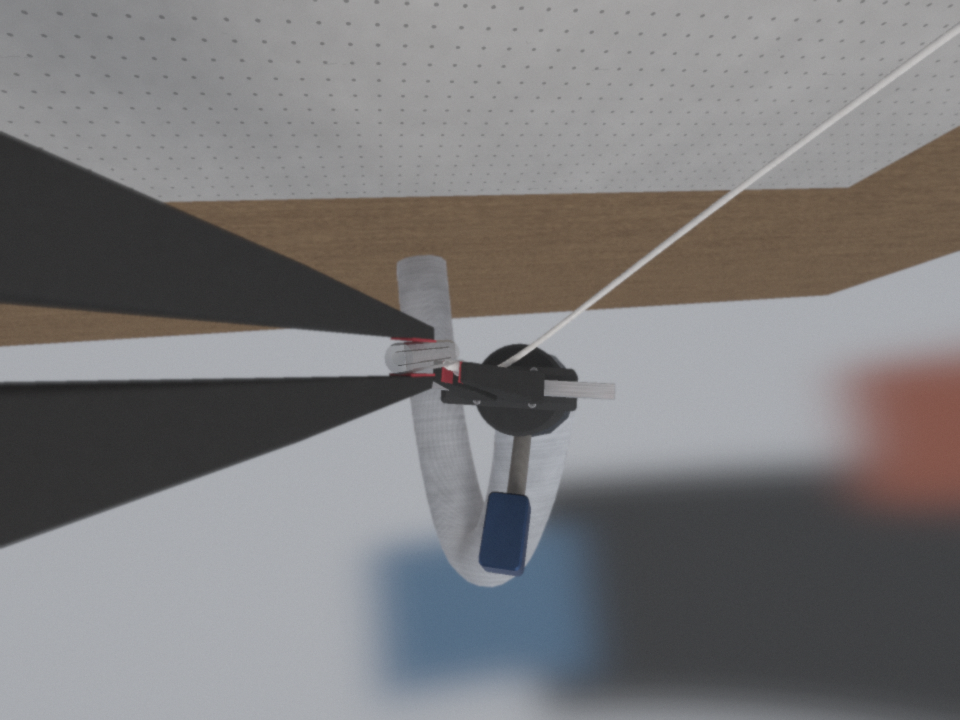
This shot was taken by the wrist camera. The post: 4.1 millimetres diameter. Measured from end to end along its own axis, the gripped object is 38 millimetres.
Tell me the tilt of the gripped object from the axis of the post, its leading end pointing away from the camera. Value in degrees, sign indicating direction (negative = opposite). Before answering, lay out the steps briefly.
Leading end at x=447, y=352
30 mm back along its center line: x=410, y=357
If it were straight, that would be at x=421, y=342
The difference has a component of 6.5 px away from the camera
At about 3.04 px/mm, that's 6.5 / 3.04 = 2.1 mm
Its rear end leans asin(2.1 / 30) = 4° that way, so its leading end points toward the camera
=> -4
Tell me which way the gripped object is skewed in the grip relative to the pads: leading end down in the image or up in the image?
Up
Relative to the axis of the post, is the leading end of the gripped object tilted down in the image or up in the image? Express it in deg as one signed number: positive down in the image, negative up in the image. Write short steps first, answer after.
Leading end at x=447, y=352
30 mm back along its center line: x=410, y=357
If it were straight, that would be at x=421, y=342
The difference has a component of 17.5 px down in the image
At about 3.21 px/mm, that's 17.5 / 3.21 = 5.5 mm
Its rear end leans asin(5.5 / 30) = 11° that way, so its leading end points up in the image
=> -11
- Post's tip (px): x=447, y=363
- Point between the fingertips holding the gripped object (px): x=424, y=357
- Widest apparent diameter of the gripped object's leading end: 26 px
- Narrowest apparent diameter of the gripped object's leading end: 24 px
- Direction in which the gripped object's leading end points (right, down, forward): [0.33, -0.06, 0.94]
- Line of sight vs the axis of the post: 16 degrees
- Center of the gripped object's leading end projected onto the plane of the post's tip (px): x=450, y=353
